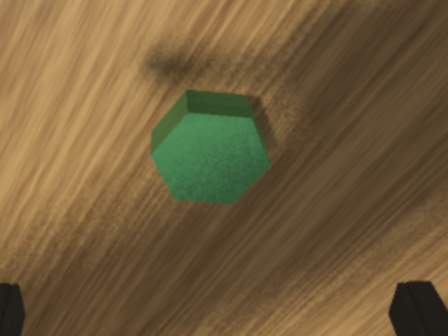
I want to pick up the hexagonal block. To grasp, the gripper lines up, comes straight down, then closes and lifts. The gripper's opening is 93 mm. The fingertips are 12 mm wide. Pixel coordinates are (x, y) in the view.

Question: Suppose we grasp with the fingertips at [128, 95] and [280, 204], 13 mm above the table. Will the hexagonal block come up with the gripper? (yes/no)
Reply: yes
